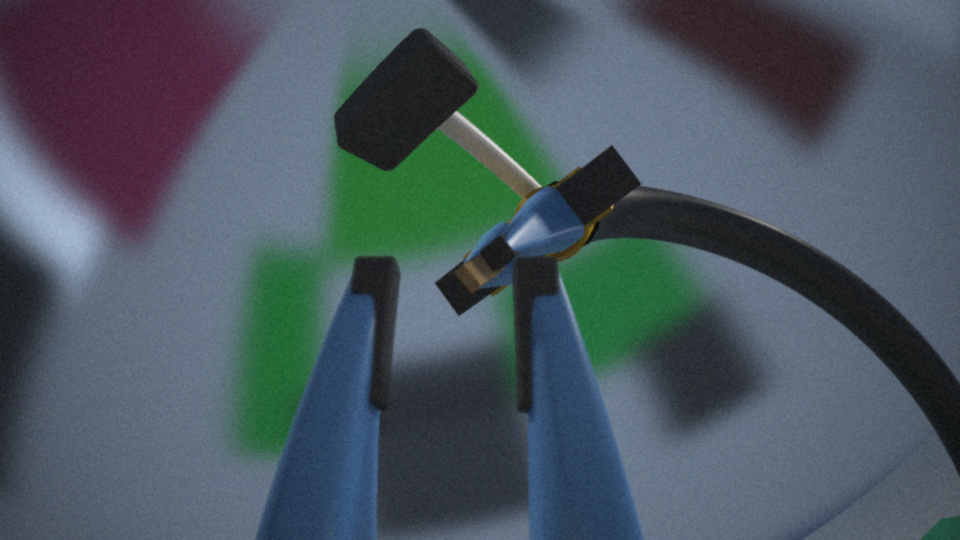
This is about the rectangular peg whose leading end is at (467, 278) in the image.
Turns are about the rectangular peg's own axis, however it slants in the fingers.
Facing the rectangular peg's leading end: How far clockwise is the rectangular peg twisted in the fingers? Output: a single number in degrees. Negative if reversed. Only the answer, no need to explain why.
-4
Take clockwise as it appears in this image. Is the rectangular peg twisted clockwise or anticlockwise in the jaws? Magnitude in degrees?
anticlockwise, 4 degrees
